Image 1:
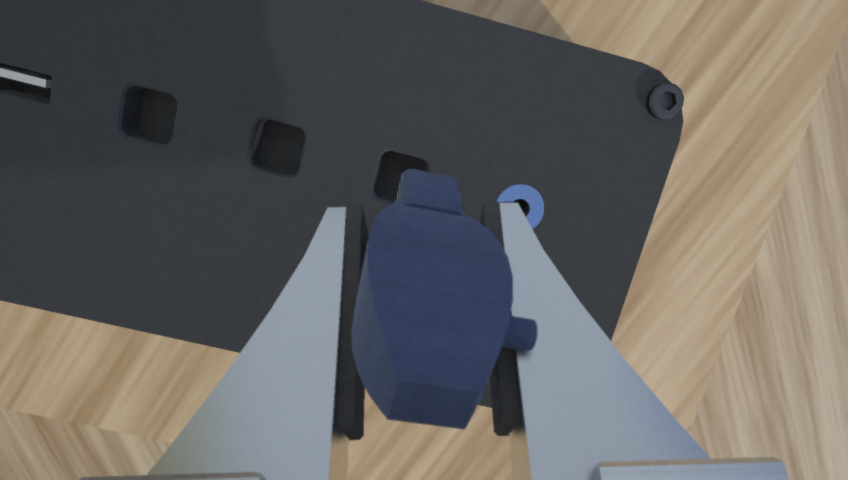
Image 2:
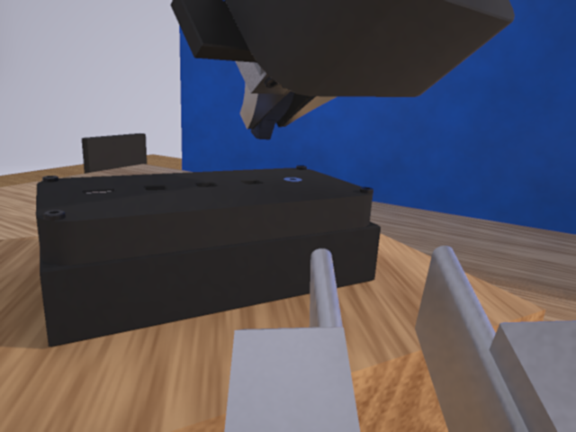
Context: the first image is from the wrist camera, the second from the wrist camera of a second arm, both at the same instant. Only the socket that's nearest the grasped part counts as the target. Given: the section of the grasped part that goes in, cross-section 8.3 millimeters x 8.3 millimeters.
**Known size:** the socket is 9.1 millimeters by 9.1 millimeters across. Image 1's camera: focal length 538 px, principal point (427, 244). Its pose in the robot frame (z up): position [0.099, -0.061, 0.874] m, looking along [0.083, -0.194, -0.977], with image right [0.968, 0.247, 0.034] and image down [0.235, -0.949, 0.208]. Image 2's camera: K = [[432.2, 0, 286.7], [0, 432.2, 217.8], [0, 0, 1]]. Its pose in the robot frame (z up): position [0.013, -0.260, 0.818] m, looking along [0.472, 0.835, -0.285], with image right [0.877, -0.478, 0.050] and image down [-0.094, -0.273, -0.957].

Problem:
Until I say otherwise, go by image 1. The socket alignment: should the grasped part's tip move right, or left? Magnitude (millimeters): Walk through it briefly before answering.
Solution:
Tip at (425, 196), socket at (400, 178)
Gap along the axis ≈ 22.4 mm
Pushed straight in, it lands at (422, 182)
Its miss has a component of 21.3 px right
Scale that way ≈ 5.39 px/mm
Offset = 21.3 / 5.39 = 4.0 mm
So: 4.0 mm left
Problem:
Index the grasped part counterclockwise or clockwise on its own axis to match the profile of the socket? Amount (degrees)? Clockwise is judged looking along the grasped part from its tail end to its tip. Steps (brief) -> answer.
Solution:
Across its tip, its midline runs from (398, 191) to (452, 201)
Matched to the socket, that would run from (399, 190) to (451, 202)
So it's rolled about 2° counterclockwise
So: 2° clockwise
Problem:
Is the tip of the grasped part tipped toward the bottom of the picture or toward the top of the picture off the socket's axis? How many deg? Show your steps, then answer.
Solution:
Tip at (425, 196)
30 mm back along its center line: (430, 343)
If it were straight, that would be at (435, 236)
The difference has a component of 112.9 px toward the bottom of the picture
At about 10.13 px/mm, that's 112.9 / 10.13 = 11.1 mm
Its tail end leans asin(11.1 / 30) = 22° that way, so its tip points toward the top of the picture
So: 22° up
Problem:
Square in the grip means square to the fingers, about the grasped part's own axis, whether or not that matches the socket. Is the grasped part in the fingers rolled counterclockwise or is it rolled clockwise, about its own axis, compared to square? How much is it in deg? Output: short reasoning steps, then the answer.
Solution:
Across its tip, its midline runs from (398, 191) to (452, 201)
Square in the fingers, that would run from (398, 197) to (452, 196)
So it's rolled about 14° clockwise
So: 14° clockwise
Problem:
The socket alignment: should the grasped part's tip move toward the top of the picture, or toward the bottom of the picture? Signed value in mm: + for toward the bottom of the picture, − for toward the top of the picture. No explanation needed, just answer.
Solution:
-0.6
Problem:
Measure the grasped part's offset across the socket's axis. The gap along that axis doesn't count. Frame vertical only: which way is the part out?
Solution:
Toward the bottom
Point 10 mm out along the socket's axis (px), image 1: (399, 184)
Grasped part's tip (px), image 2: (260, 135)
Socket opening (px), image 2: (251, 181)
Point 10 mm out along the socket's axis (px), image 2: (252, 161)
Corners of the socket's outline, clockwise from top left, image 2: (239, 180), (256, 179), (264, 183), (247, 184)
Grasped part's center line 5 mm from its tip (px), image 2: (263, 126)
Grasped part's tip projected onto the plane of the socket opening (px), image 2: (258, 181)
